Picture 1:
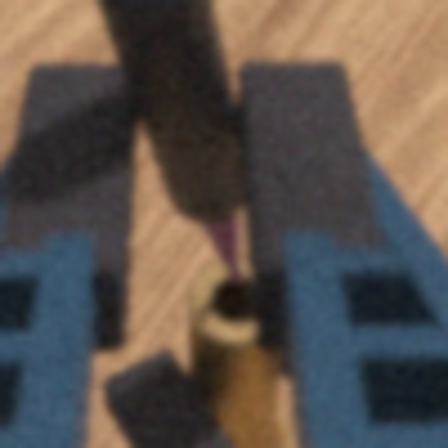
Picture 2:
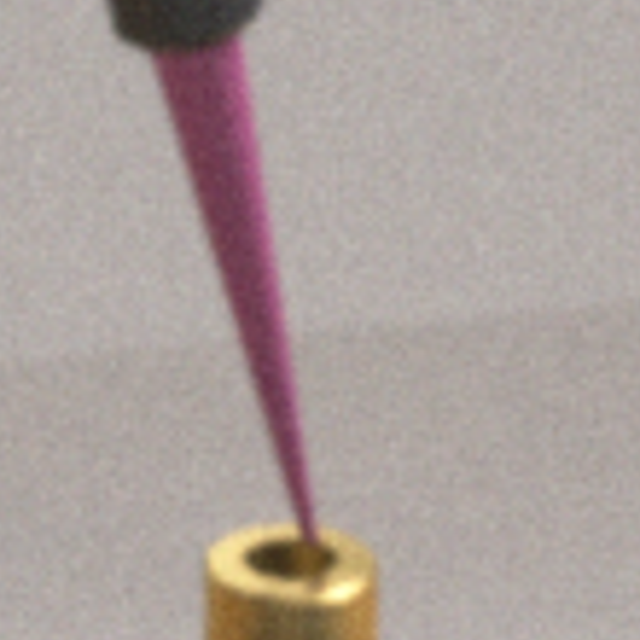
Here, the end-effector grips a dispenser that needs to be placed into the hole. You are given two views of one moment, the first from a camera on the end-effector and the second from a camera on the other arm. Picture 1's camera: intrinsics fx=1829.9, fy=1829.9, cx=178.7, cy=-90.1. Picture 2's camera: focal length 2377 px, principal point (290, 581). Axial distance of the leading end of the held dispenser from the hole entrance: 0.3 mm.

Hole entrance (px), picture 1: (236, 299)
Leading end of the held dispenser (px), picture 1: (236, 278)
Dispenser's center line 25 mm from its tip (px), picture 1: (218, 215)
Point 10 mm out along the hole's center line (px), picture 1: (238, 257)
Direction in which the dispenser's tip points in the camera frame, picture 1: [0.10, 0.44, 0.89]
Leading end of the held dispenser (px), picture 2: (310, 540)
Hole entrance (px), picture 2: (290, 559)
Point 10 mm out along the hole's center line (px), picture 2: (290, 412)
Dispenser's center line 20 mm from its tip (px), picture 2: (247, 267)
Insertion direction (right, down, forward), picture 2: [0.00, 0.90, 0.44]
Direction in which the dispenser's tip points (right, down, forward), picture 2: [0.19, 0.80, 0.56]
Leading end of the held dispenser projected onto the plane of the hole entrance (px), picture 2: (310, 544)
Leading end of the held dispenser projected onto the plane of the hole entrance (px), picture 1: (236, 279)

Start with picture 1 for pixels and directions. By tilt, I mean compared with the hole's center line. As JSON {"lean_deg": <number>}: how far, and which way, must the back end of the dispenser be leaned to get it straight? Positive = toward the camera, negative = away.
{"lean_deg": -13.4}

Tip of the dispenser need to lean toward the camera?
Yes

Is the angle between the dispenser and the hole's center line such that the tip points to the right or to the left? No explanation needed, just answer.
Right

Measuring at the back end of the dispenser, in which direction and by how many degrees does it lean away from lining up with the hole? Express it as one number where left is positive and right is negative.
+4.8°

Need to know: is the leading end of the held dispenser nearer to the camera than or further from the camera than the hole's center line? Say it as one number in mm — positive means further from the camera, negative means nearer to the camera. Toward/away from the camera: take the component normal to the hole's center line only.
2.6

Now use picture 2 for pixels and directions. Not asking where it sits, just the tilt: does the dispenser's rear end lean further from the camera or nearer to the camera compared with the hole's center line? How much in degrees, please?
9.0° nearer

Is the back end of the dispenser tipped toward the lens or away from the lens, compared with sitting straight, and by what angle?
Toward the lens, 9.0°
